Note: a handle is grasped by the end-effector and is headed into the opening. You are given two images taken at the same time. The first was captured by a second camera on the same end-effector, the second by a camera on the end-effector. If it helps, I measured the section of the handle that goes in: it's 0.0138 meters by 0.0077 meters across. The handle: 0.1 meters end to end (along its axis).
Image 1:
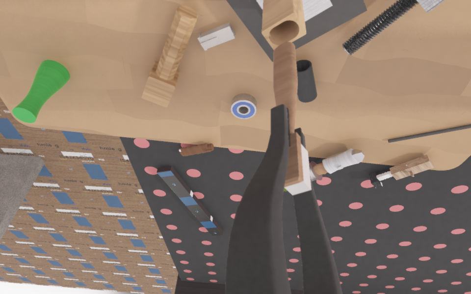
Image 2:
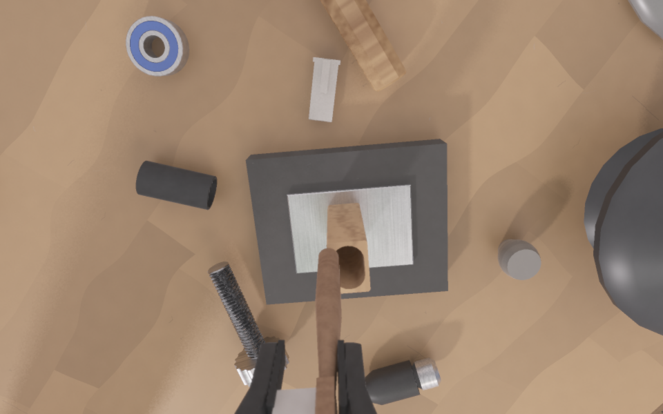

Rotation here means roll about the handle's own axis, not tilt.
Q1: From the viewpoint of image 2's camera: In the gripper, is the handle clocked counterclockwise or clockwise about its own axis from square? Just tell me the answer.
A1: counterclockwise
